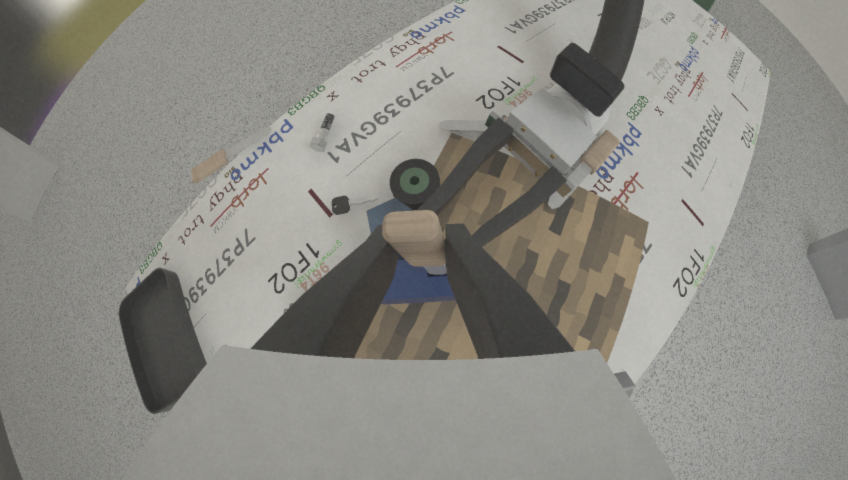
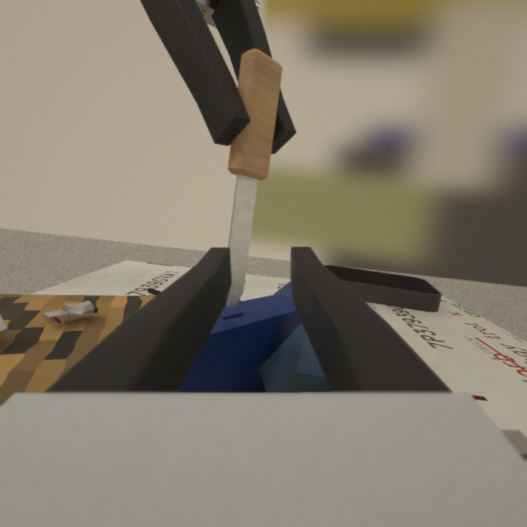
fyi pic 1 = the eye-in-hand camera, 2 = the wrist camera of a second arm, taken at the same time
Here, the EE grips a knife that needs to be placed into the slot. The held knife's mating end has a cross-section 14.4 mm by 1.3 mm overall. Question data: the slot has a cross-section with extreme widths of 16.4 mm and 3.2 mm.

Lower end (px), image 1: (439, 274)
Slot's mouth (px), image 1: (437, 273)
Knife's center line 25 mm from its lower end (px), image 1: (436, 268)
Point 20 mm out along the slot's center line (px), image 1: (436, 269)
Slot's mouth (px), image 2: (234, 315)
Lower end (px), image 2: (231, 306)
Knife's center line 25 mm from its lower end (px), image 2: (236, 263)
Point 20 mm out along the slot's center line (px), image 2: (237, 281)
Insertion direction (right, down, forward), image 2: [-0.11, 0.98, 0.17]
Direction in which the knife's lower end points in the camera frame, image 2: [-0.14, 0.98, 0.12]
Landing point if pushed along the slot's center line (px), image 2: (230, 315)
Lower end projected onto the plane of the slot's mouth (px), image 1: (439, 275)

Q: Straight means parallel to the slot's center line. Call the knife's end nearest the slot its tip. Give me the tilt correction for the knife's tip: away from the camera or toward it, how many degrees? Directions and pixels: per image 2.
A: Away from the camera, 3°

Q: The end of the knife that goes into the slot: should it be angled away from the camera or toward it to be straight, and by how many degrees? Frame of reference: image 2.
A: Away from the camera, 3°

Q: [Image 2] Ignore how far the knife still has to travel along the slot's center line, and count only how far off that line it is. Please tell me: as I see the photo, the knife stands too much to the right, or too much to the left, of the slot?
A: Too much to the left

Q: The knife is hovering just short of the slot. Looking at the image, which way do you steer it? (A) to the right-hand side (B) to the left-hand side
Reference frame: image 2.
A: A

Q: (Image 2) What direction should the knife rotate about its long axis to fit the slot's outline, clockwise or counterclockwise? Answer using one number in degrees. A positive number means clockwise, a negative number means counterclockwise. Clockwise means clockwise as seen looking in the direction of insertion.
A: -3

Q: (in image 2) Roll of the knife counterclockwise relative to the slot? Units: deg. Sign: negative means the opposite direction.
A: -3

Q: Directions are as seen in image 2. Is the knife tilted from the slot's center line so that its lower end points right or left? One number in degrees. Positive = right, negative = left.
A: -2

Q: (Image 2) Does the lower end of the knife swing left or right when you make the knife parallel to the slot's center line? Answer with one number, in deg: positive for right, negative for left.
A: 2

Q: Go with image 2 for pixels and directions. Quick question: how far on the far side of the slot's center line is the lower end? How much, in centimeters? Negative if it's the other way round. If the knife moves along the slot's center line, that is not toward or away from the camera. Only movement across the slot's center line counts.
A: -0.04
